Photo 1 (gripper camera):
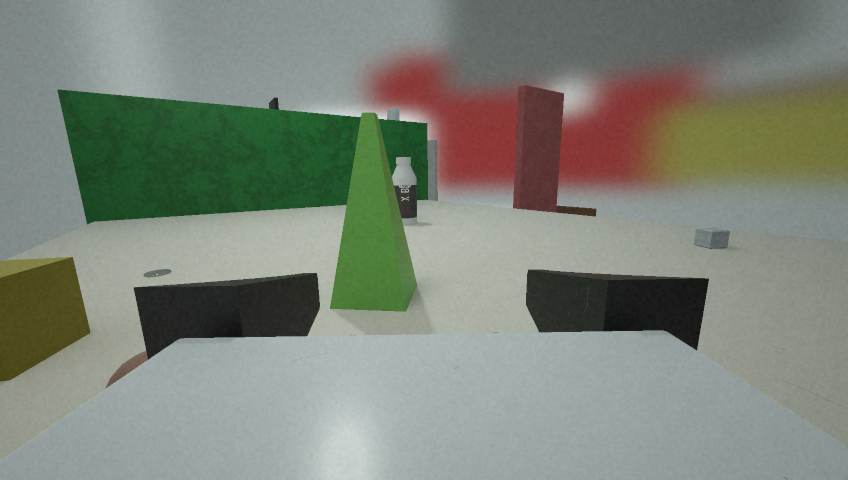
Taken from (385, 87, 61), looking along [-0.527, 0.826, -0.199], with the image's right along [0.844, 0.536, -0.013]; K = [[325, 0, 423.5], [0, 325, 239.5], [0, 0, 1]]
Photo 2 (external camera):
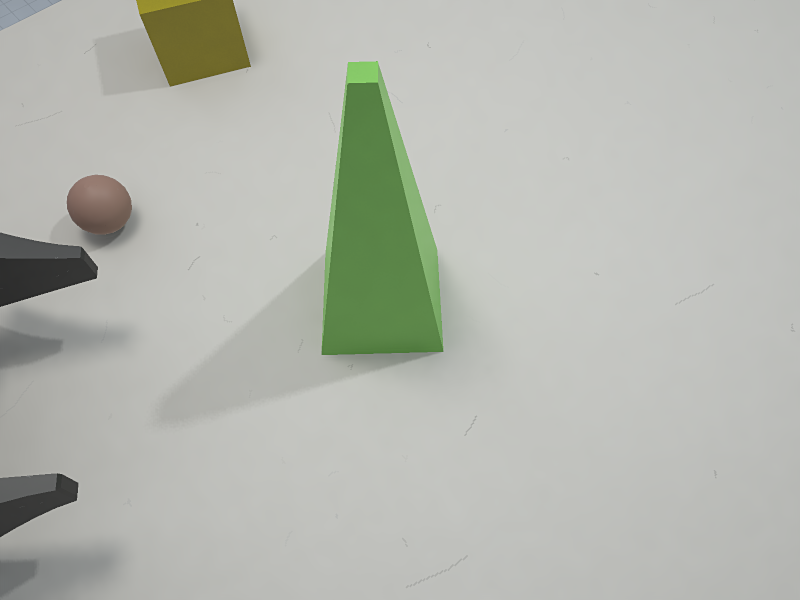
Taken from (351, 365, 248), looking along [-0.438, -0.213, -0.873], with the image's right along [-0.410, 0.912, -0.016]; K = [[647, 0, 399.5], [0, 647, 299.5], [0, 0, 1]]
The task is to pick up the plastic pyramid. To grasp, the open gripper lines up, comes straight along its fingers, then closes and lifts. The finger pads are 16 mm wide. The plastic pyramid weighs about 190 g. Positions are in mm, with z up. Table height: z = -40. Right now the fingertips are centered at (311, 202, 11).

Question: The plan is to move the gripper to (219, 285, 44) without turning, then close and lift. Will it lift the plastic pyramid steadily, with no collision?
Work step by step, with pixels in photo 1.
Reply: Open fingertips: (322, 196) and (439, 195)
Their height above the table: 84 mm
Way in: clear.
The fingers overlap it by 13 mm from their tips.
Width at the pads: 34 mm
Once gripped, the pads press on it about 10° from head-on.
Weight: about 190 g
Center of mass: (375, 246)
The pads can hold that.
Answer: Yes
